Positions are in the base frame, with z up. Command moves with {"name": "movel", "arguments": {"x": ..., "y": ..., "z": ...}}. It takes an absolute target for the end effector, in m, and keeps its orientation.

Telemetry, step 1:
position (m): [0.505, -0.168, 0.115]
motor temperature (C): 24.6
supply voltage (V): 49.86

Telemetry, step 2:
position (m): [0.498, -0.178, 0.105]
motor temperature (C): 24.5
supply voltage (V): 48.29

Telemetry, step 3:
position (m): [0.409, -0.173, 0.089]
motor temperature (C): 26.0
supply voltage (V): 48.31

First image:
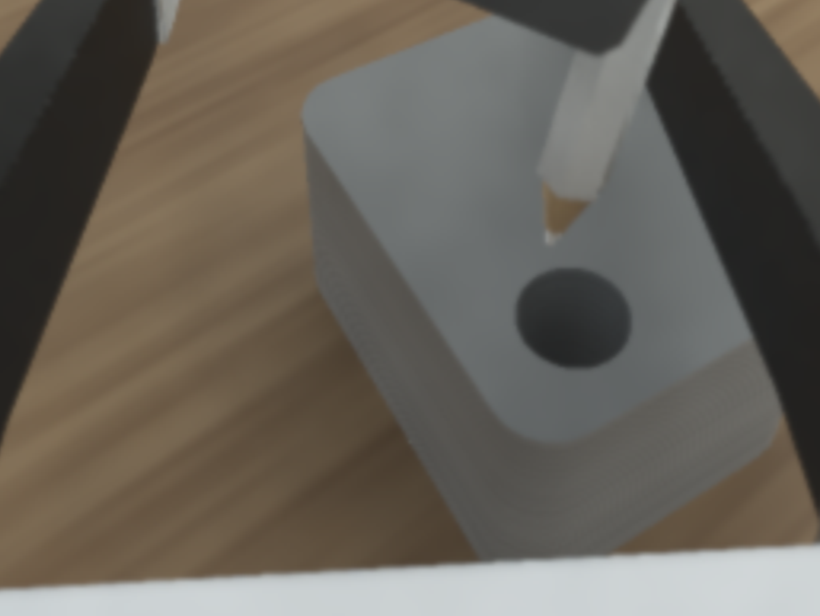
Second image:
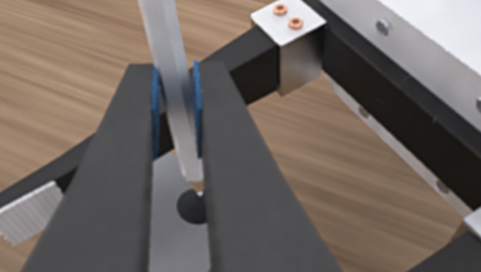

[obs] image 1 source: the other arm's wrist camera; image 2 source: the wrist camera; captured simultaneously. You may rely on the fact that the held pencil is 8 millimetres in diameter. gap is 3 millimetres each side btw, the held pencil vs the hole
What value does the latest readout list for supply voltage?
48.31 V
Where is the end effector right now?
[0.409, -0.173, 0.089]
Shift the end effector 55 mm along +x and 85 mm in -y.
{"name": "movel", "arguments": {"x": 0.464, "y": -0.258, "z": 0.089}}
